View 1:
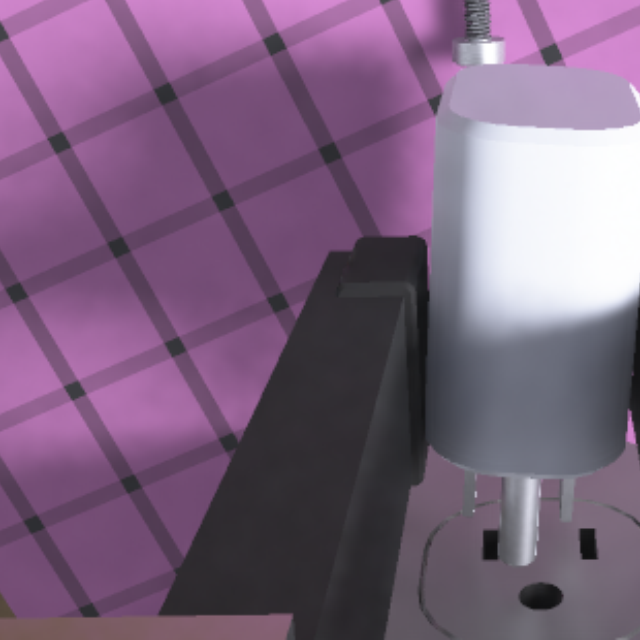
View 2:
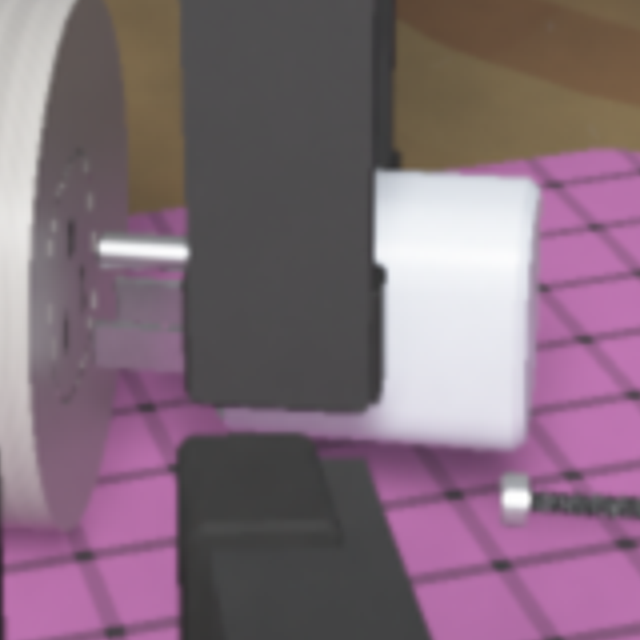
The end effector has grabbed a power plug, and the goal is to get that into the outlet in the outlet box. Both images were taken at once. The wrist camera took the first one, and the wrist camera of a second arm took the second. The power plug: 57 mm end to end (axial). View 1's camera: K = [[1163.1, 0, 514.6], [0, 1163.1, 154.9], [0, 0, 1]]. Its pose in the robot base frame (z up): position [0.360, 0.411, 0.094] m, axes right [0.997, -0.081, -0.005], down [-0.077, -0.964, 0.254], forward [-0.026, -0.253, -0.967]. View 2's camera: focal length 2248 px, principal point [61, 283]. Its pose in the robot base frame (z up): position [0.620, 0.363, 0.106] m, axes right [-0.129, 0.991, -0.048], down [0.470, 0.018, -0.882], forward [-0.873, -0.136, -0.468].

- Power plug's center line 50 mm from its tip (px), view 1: [540, 155]
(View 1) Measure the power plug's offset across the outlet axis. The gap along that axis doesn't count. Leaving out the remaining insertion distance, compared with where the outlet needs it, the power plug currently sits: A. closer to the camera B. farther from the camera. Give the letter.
B
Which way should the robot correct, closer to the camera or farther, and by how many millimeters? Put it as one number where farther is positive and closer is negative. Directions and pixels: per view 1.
-3.1 mm
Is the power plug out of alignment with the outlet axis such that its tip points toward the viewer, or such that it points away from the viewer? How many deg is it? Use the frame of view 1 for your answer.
Away, 1.2°
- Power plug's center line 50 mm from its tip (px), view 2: [473, 312]
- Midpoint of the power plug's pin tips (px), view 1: [516, 529]
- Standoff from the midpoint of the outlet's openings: 3.5 mm
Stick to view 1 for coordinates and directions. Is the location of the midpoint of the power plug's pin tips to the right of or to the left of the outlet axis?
Left
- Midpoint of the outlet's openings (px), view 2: [72, 276]
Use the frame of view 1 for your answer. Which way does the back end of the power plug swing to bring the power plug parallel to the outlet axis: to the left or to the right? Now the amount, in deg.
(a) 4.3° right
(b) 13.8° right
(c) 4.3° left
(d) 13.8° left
c
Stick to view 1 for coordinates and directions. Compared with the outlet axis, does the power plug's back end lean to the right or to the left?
Right
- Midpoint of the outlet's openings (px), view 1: [540, 567]
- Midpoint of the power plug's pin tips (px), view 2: [102, 287]
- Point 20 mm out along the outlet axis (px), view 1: [537, 423]
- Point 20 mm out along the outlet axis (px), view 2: [220, 283]
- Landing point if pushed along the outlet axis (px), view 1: [517, 553]
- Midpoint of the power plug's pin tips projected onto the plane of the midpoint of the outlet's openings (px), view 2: [77, 286]
